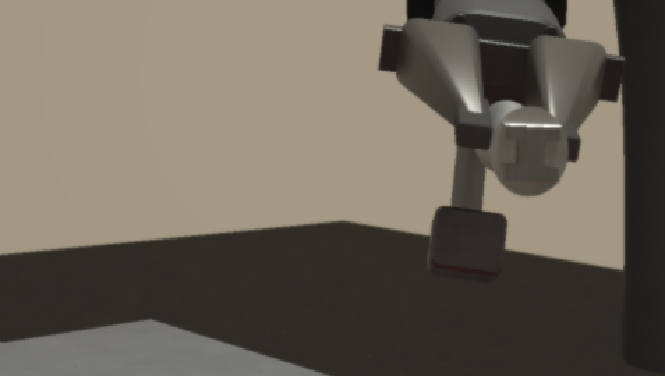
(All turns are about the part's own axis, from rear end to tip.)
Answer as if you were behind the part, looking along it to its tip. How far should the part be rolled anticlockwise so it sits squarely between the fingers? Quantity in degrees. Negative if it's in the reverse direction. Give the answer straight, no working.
5
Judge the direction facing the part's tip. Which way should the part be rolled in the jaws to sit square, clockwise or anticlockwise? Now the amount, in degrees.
5° clockwise
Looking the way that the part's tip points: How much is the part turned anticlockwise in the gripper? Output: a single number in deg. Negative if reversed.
-5
